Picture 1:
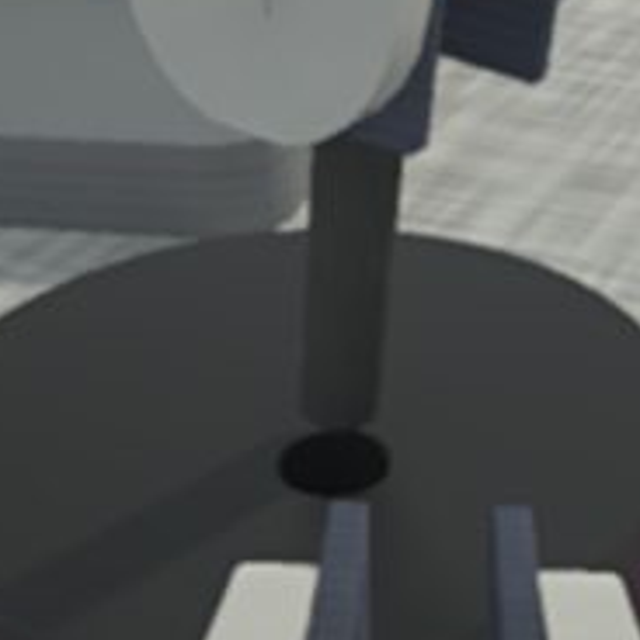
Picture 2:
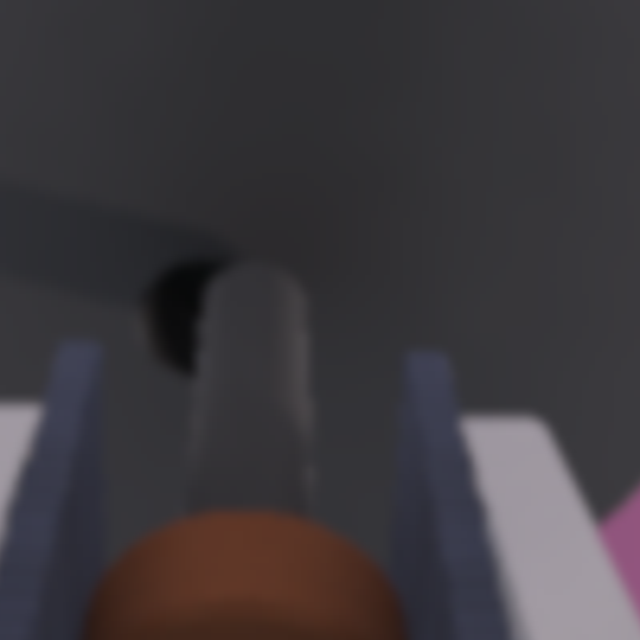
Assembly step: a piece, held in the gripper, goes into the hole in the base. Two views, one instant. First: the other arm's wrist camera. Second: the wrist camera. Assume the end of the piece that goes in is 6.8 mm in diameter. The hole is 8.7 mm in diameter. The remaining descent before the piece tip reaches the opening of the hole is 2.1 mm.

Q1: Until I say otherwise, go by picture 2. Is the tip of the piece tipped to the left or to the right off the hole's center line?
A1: Left
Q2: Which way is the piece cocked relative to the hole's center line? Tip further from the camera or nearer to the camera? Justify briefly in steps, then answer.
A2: Tip at (254,304)
30 mm back along its center line: (247,541)
If it were straight, that would be at (229,480)
The difference has a component of 58.6 px further from the camera
At about 17.96 px/mm, that's 58.6 / 17.96 = 3.3 mm
Its tail end leans asin(3.3 / 30) = 6° that way, so its tip points nearer to the camera
So: Nearer
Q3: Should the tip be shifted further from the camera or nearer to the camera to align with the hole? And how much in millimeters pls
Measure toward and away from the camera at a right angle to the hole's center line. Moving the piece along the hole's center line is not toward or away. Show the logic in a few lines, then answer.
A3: Picture 2: tip at (254,304), hole at (202,321)
Picture 1: tip at (338,411), hole at (334,462)
Let g be the gap along the axis, d the offset away from picture 2's camera, and s the offset to the right in picture 2
s ≈ 3.3 mm
In picture 2 it looks -2.0 mm out along the axis: 0.31 g + 0.95 d - 0.05 s = -2.0
In picture 1 it looks 4.1 mm out along the axis: 0.82 g - 0.41 d + 0.4 s = 4.1
Solving: g = 2.1 mm, d = -2.6 mm
So: Further, 2.6 mm
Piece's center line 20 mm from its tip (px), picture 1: (355,191)
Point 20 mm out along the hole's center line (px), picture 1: (319,237)
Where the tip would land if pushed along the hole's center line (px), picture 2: (255,296)
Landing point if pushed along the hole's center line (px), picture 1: (339,432)
